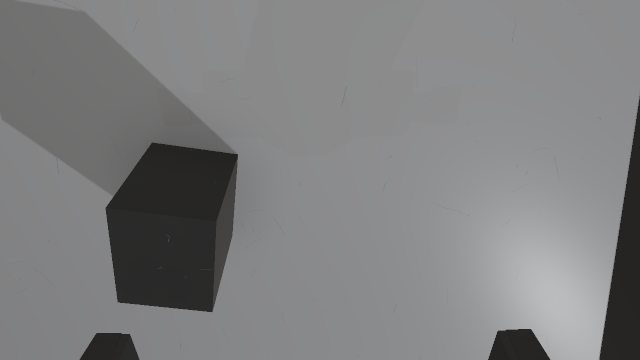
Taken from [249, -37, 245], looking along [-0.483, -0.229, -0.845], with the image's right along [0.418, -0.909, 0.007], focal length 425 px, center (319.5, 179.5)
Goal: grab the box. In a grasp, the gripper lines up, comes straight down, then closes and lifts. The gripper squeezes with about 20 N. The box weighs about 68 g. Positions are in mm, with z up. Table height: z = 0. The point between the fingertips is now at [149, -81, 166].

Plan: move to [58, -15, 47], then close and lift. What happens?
It's held firmly, and lifts cleanly.

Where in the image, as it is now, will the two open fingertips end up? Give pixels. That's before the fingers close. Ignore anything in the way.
[63, 236] and [237, 235]

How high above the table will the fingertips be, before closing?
47 mm

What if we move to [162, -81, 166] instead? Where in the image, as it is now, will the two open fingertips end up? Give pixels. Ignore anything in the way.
[146, 326] and [517, 322]

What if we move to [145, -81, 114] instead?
[181, 244] and [439, 241]

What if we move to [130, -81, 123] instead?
[165, 285] and [424, 283]

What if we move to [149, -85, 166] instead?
[150, 354] and [501, 351]
